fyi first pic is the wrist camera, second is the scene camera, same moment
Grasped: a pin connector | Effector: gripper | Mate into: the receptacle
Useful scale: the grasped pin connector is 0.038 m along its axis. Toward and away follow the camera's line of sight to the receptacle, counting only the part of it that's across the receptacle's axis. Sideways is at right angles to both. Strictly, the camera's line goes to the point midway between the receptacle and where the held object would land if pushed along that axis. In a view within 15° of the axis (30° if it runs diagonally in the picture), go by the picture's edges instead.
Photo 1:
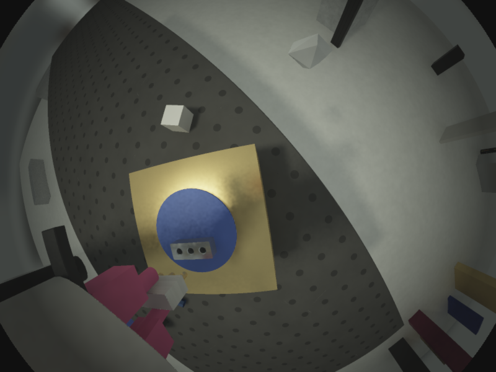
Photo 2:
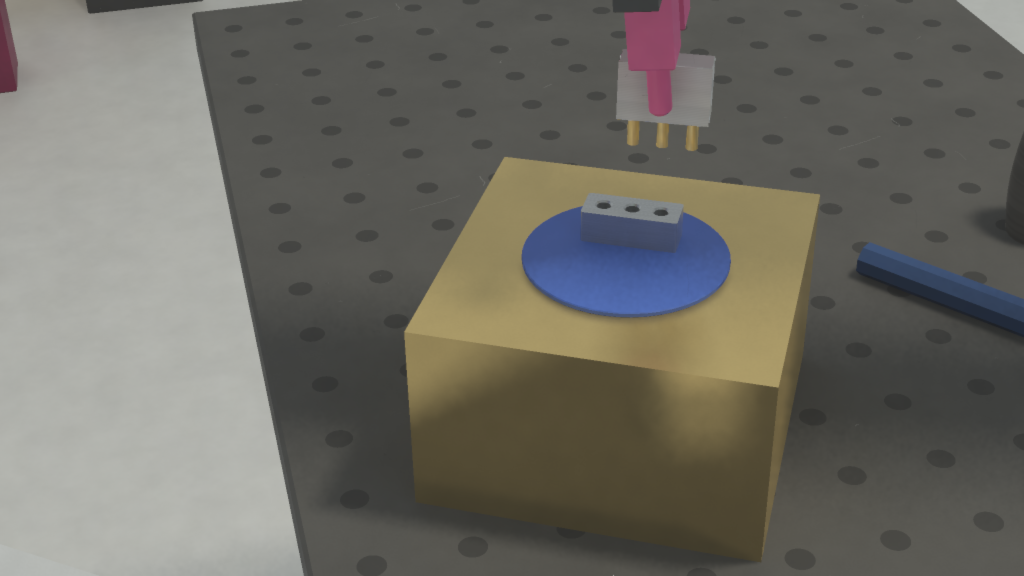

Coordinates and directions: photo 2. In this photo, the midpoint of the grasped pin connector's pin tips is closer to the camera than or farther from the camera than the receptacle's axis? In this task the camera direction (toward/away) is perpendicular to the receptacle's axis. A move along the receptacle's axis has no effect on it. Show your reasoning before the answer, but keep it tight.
Photo 2: leading end at (661, 145), receptacle at (632, 207)
Photo 1: leading end at (172, 274), receptacle at (190, 251)
Let g be the gap along the axis, d the offset away from photo 2's camera, and s the offset to the right in photo 2
s ≈ 11.1 mm
In photo 2 it looks 25.7 mm out along the axis: 0.86 g + 0.51 d - 0.01 s = 25.7
In photo 1 it looks 4.7 mm across the axis (down is positive): 0.92 d - 0.4 s = 4.7
Solving: g = 24.1 mm, d = 9.9 mm
So: farther
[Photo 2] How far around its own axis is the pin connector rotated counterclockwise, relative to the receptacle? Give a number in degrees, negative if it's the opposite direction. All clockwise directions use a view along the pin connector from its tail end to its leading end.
+4
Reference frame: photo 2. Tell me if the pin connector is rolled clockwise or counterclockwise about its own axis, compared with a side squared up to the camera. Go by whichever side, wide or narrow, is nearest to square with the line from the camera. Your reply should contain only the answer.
clockwise
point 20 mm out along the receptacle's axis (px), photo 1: (180, 259)
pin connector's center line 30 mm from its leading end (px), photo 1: (153, 294)
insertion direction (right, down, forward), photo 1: [0.10, -0.02, 1.00]
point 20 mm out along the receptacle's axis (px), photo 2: (633, 165)
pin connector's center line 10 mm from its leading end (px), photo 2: (663, 123)
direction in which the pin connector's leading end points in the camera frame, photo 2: [-0.01, 0.85, 0.53]
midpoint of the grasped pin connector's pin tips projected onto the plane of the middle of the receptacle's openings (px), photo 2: (659, 196)
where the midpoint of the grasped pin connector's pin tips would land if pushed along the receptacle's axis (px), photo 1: (184, 263)
